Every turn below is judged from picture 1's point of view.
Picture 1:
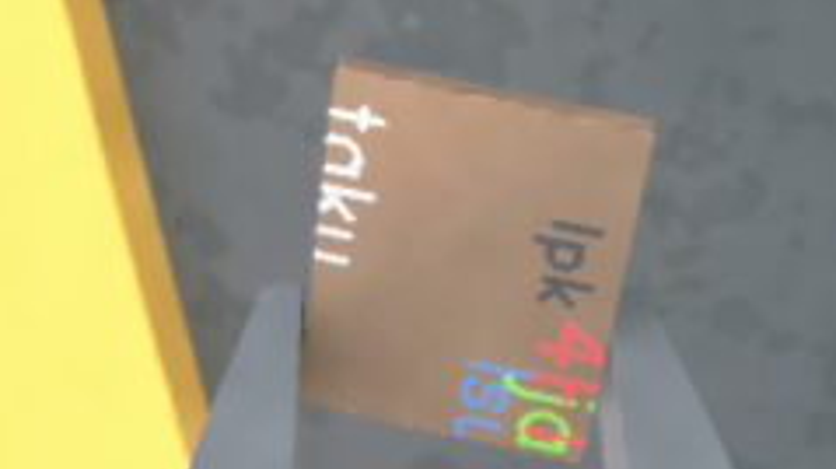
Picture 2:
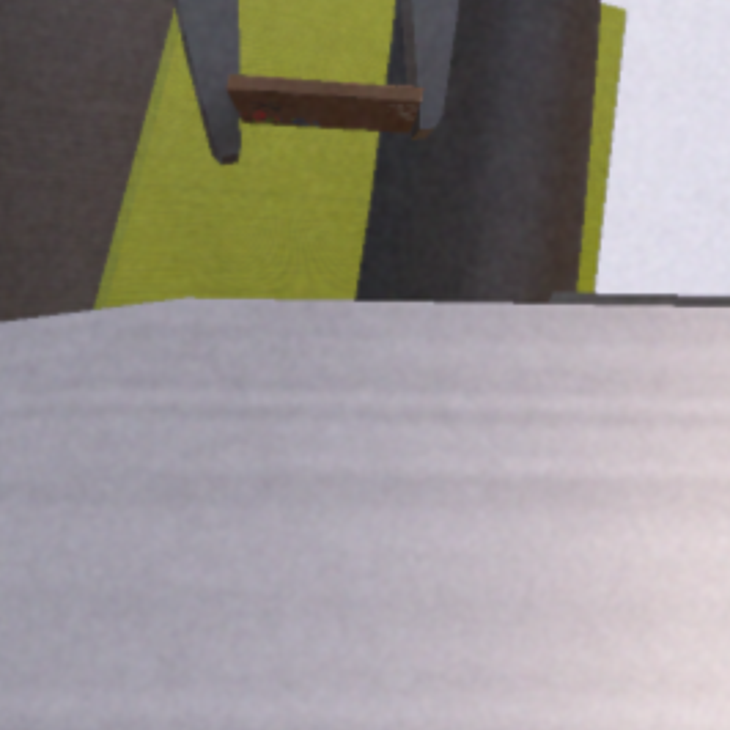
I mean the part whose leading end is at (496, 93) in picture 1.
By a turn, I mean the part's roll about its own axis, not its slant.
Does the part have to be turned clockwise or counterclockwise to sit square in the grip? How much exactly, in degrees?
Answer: counterclockwise, 12 degrees
